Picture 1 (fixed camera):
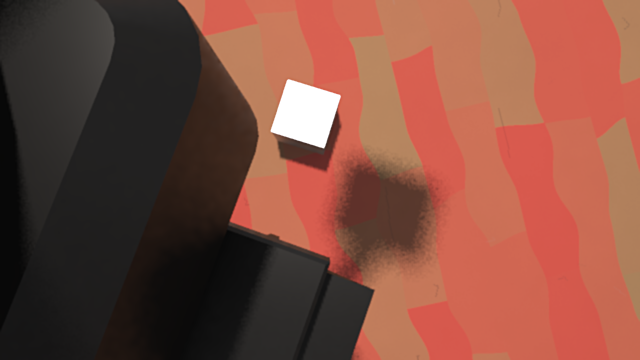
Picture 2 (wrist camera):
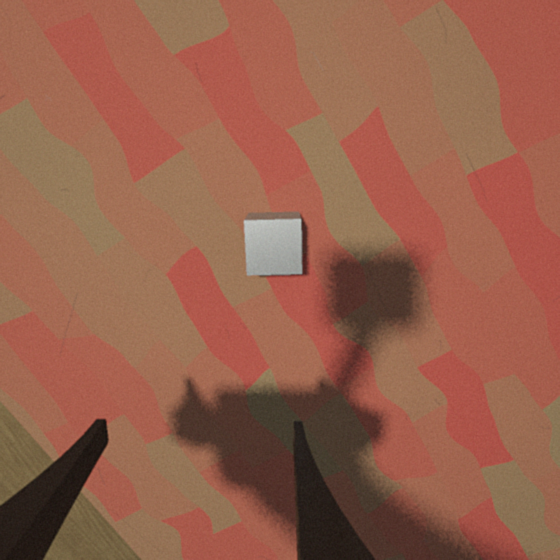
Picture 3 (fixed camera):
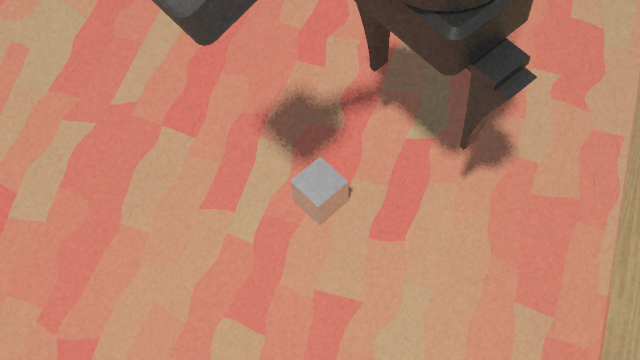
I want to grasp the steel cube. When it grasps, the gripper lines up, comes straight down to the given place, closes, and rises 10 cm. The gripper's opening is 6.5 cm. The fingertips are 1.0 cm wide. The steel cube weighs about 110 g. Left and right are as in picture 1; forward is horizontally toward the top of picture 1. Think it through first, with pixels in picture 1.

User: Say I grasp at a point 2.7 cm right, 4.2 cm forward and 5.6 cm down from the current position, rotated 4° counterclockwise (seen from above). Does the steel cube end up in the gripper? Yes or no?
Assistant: Open fingertips: (206, 98) and (345, 138)
Their height above the table: 2.0 cm
Way in: clear.
The fingers overlap it by 0.4 cm from their tips.
Width at the pads: 2.3 cm
Once gripped, the pads press on it head-on.
Weight: about 110 g
Center of mass: (306, 119), 0.5 cm horizontally from the middle of where it's gripped
The pads can hold that.
Answer: Yes
